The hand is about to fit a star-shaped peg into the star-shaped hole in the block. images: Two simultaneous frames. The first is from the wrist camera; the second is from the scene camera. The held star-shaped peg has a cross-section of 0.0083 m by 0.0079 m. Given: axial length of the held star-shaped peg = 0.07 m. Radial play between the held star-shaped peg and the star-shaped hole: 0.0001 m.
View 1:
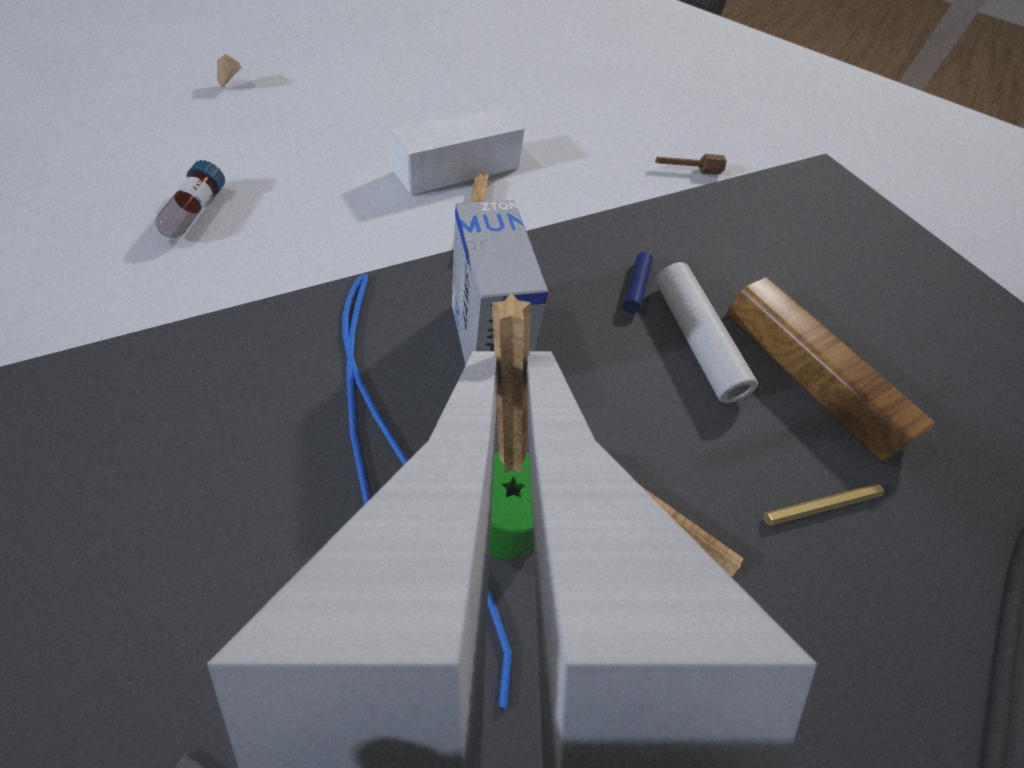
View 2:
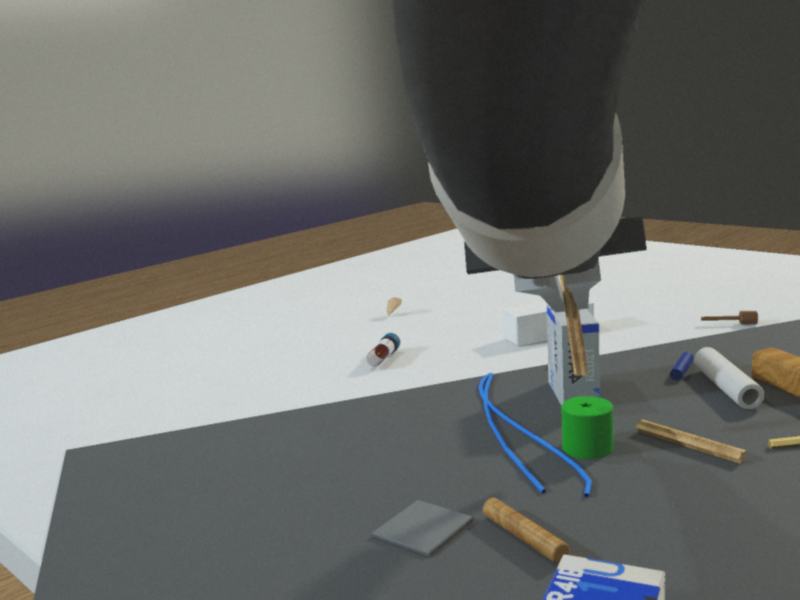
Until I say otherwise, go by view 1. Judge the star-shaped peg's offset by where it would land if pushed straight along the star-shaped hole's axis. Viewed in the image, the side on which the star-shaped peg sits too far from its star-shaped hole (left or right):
Left
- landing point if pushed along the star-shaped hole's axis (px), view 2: (581, 405)
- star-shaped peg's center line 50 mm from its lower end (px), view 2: (569, 294)
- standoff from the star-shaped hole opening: 21.0 mm
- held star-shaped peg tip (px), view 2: (581, 373)
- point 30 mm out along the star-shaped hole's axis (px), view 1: (525, 446)
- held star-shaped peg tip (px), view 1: (512, 462)
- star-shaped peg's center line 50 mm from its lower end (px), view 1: (511, 364)
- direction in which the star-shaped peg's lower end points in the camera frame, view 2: [0.19, 0.95, 0.24]
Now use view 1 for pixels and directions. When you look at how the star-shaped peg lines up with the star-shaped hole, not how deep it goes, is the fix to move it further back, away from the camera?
Yes
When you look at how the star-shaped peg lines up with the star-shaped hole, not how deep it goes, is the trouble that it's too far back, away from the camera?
No
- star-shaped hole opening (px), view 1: (513, 488)
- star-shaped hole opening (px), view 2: (586, 405)
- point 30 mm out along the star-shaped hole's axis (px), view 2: (585, 359)
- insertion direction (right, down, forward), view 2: [0.08, 0.96, 0.27]
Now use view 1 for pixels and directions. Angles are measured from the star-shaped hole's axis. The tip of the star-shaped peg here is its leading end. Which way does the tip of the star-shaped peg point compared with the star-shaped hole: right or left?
Right
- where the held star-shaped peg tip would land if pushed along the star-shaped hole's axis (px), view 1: (505, 490)
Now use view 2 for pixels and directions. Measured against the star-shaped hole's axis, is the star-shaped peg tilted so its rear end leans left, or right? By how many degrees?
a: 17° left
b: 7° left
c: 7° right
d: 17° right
b
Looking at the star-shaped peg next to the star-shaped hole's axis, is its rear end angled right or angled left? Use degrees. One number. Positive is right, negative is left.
-7
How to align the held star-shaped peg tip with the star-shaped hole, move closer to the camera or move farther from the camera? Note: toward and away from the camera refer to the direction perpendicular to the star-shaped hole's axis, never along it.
farther
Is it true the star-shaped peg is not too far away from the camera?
Yes
